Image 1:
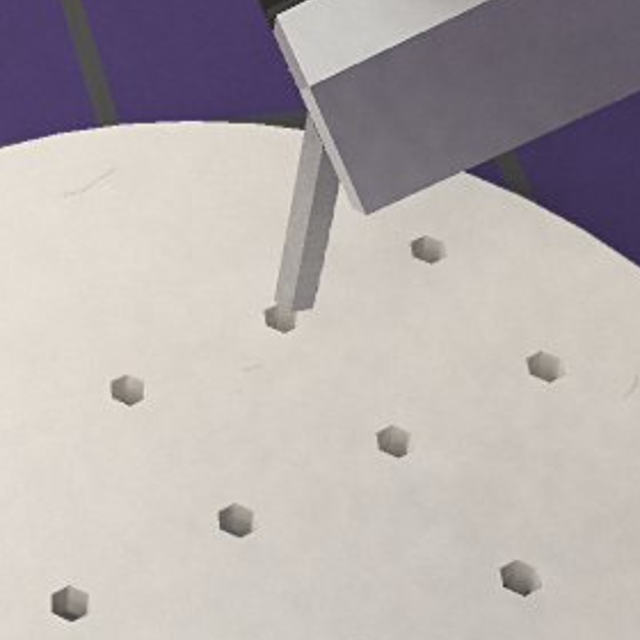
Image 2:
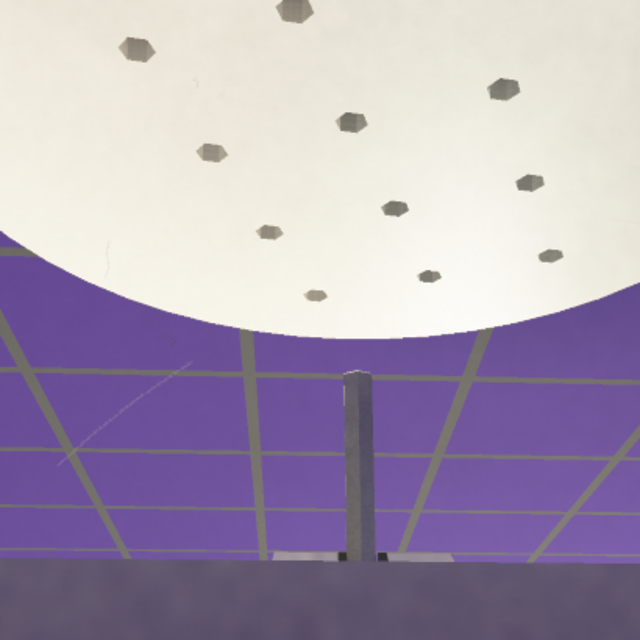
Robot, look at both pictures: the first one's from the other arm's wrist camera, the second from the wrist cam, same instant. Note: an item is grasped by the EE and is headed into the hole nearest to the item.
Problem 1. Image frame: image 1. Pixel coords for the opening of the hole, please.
[237, 520]
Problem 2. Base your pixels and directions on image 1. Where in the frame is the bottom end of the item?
[295, 297]
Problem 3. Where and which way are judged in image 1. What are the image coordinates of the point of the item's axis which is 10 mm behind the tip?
[308, 230]
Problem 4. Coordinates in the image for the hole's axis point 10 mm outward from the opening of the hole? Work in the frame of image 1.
[250, 469]
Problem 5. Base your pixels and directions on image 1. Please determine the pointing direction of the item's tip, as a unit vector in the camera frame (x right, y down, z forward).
[0.07, 0.56, 0.83]
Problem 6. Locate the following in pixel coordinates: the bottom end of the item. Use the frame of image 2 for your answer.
[357, 375]
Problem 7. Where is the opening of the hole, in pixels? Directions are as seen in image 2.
[351, 122]
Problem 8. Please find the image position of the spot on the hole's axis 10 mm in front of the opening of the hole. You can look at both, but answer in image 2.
[352, 183]
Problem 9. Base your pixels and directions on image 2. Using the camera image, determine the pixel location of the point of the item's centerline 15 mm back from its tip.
[359, 479]
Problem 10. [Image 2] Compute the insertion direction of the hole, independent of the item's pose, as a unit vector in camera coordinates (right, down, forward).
[-0.01, -0.97, 0.23]
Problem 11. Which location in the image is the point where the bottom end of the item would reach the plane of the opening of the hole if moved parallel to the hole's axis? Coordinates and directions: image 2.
[355, 124]
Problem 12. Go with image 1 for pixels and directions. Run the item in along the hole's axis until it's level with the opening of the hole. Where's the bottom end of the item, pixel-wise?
[236, 524]
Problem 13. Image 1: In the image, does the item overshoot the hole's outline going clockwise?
Yes.
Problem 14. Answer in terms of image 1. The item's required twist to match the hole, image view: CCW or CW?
CCW
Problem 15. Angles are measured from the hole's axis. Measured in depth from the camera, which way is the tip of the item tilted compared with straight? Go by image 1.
Away from the camera
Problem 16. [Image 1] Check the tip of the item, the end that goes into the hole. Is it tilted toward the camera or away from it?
Away from it
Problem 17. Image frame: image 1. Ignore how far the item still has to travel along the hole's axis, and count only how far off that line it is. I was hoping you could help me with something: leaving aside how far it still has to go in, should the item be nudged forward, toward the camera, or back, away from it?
back
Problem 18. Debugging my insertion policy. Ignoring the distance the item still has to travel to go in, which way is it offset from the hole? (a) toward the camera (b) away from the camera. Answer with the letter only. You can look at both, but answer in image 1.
a
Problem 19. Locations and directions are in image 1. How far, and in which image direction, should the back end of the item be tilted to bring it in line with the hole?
2° to the right
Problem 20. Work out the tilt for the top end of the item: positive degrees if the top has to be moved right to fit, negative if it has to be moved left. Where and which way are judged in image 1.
+2°
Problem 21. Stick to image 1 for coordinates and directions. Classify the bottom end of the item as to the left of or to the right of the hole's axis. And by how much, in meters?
0.0000 m
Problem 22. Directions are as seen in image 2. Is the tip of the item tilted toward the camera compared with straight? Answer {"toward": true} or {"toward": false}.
{"toward": true}
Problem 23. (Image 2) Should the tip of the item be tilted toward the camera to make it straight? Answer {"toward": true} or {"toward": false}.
{"toward": false}
